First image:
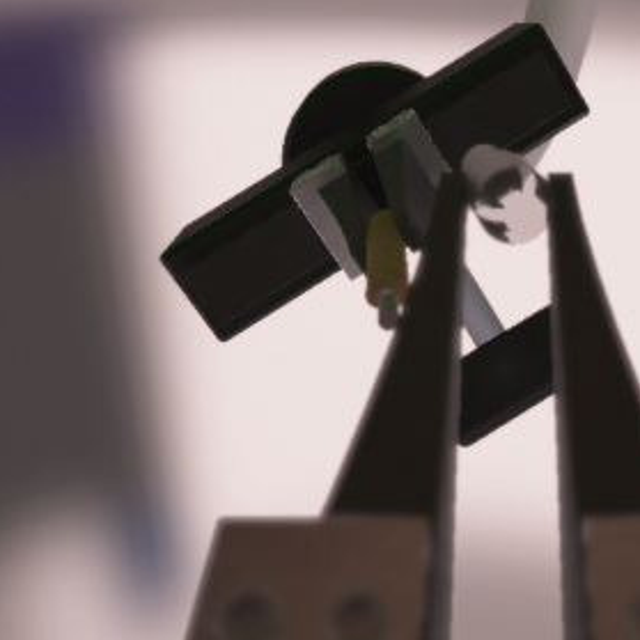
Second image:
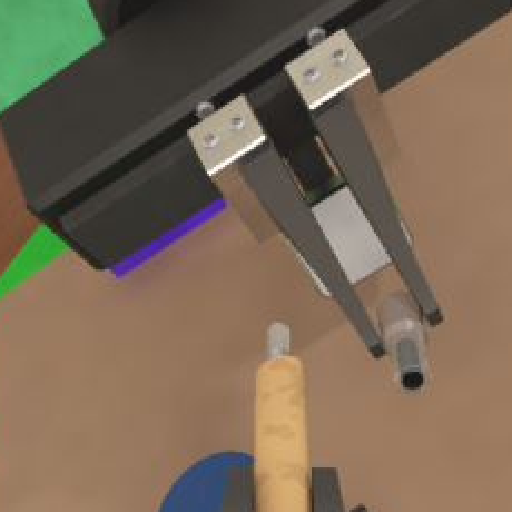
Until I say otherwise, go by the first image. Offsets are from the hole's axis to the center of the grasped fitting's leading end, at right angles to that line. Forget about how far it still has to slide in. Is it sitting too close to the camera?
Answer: No
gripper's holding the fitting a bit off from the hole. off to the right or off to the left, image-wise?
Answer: to the left
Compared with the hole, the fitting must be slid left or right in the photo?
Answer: Right
